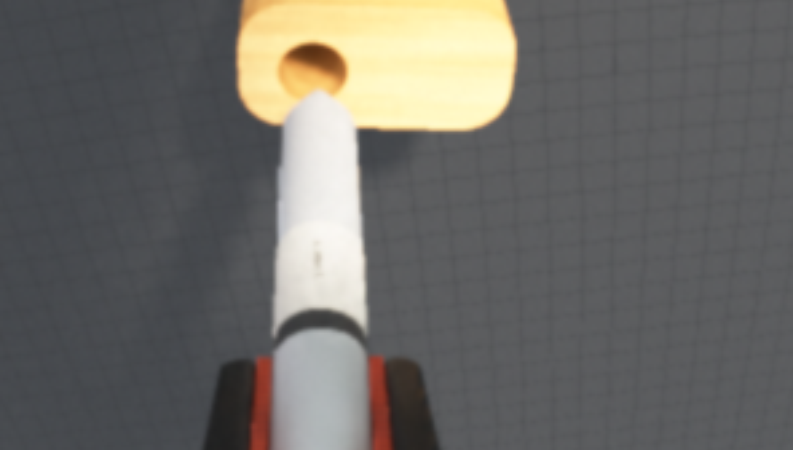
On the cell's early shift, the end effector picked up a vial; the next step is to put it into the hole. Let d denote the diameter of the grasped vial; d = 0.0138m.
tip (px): (318, 97)
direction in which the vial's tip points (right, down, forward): [0.00, -0.65, 0.76]
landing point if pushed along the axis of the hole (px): (318, 84)
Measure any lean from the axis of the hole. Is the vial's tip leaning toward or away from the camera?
It's leaning away from the camera.
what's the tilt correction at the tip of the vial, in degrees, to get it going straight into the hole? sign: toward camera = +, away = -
+3.2°
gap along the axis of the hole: 5 mm
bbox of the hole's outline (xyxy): [277, 41, 348, 102]
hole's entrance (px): (312, 72)
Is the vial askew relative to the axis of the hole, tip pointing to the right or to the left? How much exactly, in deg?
0.1 degrees right
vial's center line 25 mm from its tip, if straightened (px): (319, 171)
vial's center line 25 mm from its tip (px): (318, 164)
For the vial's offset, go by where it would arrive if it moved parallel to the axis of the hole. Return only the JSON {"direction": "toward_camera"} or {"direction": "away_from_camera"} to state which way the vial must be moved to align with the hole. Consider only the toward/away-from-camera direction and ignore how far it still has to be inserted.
{"direction": "toward_camera"}
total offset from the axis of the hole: 3 mm
